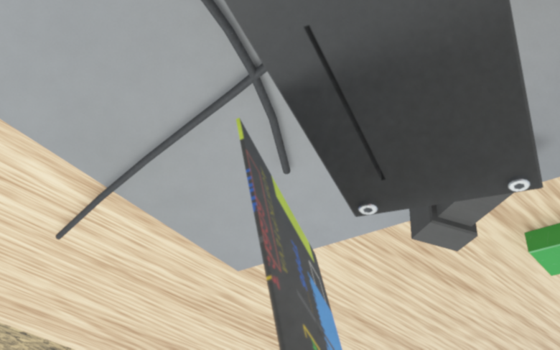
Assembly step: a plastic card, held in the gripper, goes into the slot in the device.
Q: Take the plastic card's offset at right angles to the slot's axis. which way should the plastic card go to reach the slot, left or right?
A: right

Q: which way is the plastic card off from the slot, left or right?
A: left

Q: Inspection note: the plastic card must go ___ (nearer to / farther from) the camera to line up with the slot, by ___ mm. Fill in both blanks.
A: Nearer to, 23.3 mm

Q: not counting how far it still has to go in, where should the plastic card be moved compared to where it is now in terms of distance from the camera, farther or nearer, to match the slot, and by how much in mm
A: nearer, 23.3 mm

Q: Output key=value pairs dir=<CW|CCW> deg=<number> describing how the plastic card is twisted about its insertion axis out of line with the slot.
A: dir=CW deg=3

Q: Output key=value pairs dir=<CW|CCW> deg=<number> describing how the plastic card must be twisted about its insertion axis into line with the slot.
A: dir=CCW deg=3

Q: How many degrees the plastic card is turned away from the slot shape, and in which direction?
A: 3° clockwise

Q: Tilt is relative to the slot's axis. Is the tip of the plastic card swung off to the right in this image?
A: No.

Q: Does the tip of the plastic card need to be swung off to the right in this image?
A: Yes.

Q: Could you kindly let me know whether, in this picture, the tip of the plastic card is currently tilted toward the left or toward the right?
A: The tip is tilted toward the left.

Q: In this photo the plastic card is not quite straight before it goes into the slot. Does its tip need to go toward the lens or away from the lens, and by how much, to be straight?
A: Toward the lens, 12°

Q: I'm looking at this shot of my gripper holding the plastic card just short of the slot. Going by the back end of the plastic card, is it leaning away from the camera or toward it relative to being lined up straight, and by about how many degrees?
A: Toward the camera, 12°
